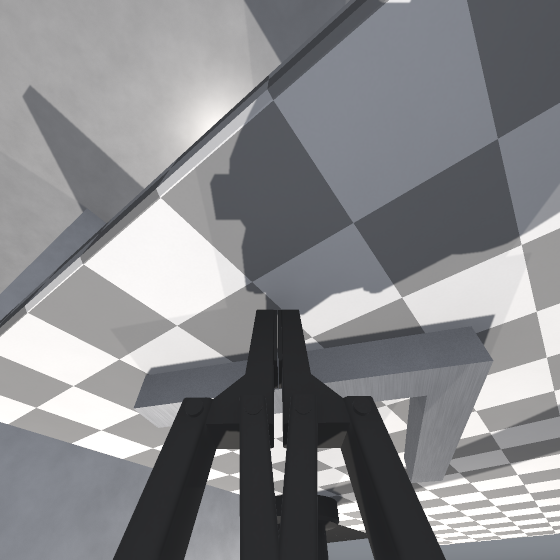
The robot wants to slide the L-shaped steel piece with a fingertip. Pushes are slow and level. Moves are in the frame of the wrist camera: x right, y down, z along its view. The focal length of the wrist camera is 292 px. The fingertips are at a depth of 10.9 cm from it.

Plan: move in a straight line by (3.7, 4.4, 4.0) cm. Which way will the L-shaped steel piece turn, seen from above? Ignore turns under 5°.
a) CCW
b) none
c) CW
b
